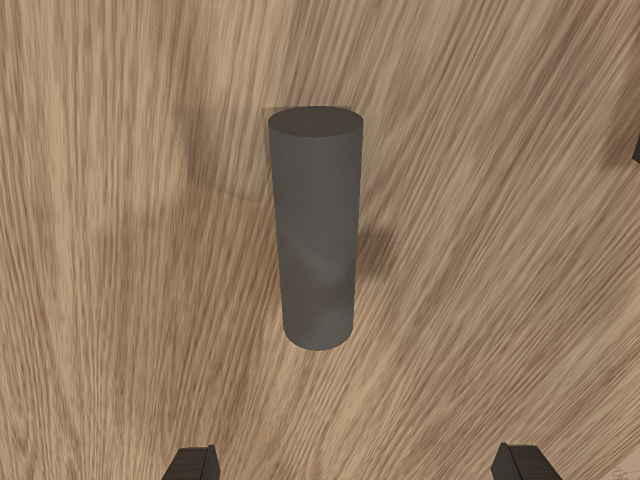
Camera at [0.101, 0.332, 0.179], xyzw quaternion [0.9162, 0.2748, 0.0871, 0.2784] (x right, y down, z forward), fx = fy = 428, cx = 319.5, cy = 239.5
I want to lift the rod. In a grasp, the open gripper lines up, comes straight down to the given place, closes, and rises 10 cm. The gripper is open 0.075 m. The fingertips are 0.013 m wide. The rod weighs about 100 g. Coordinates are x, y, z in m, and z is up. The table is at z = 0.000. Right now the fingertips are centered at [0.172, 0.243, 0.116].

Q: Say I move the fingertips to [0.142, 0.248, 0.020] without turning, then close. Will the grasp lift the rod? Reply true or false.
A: true

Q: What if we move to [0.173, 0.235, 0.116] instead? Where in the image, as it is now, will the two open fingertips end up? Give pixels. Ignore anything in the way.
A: [207, 472] and [474, 469]
